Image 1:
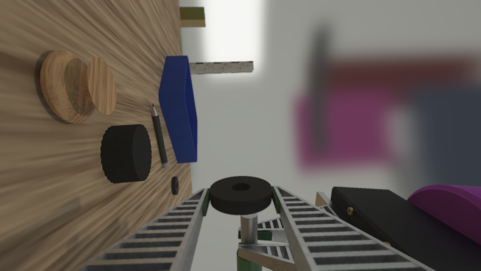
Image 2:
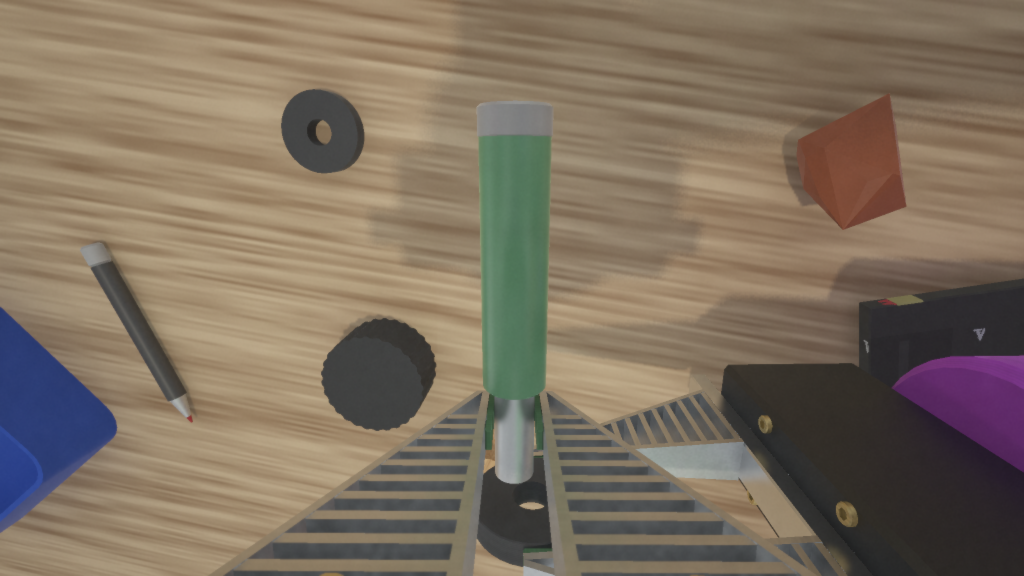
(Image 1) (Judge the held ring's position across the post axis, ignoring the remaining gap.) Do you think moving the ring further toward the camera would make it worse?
Yes
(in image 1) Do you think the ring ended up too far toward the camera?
Yes
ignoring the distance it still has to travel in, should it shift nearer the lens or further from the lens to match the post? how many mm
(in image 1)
further from the lens, 5 mm
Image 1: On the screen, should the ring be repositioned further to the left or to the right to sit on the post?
It should be repositioned further to the right.
